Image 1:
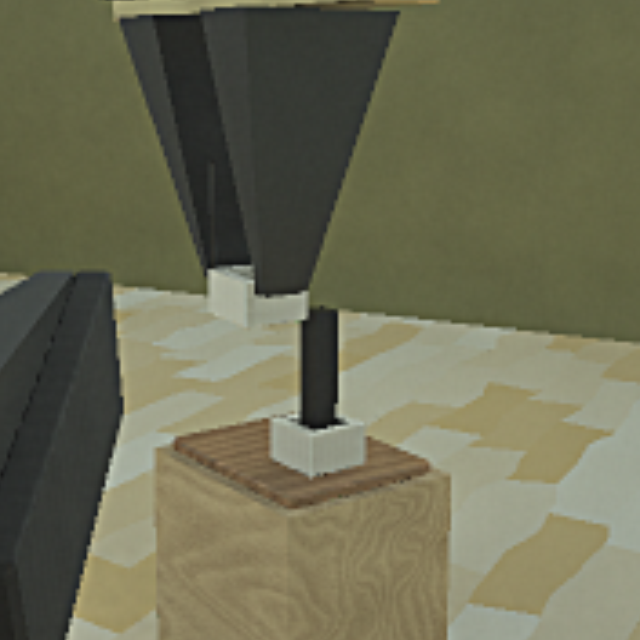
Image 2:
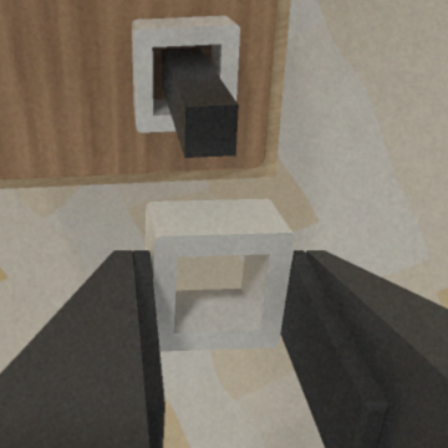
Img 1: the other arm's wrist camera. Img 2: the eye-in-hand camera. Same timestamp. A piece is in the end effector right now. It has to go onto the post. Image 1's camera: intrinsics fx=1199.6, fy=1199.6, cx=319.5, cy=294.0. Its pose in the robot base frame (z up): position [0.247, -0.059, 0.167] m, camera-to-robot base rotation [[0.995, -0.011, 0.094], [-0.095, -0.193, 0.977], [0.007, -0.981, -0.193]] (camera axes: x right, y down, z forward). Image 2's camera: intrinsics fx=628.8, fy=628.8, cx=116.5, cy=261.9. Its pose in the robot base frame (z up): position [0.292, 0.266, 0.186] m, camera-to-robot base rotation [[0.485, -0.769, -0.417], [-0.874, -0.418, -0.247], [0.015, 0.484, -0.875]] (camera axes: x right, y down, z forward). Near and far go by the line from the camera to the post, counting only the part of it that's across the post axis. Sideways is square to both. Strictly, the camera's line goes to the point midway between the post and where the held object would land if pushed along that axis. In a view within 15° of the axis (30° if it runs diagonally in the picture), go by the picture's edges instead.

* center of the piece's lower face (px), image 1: (257, 316)
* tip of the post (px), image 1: (318, 309)
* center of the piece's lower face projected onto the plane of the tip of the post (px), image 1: (257, 318)
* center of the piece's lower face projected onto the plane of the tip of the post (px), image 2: (204, 253)
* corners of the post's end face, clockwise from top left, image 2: (185, 107), (238, 104), (236, 155), (184, 158)

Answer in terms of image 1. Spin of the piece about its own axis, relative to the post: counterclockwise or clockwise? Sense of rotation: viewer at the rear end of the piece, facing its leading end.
clockwise

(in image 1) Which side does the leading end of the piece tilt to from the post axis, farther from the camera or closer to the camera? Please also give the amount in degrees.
farther, 2 deg
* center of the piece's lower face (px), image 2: (205, 255)
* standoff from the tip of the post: 0.6 mm

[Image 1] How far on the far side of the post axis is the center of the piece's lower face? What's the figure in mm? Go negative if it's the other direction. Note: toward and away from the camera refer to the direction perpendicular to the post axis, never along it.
-10.4

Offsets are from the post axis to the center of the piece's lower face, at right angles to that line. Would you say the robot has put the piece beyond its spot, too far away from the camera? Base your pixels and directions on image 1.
No
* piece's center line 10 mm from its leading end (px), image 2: (218, 290)

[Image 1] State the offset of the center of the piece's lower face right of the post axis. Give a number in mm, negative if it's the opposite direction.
-15.4

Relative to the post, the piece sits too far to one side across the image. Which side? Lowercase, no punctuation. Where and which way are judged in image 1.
left
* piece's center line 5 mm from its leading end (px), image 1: (258, 296)
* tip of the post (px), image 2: (211, 131)
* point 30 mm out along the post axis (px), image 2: (258, 229)

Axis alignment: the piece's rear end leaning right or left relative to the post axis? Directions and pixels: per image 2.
right

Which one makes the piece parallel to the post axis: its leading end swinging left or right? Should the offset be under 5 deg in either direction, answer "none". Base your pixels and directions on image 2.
none

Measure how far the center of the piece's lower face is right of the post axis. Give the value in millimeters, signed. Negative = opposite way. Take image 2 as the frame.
-6.7

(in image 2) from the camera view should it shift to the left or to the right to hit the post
to the right
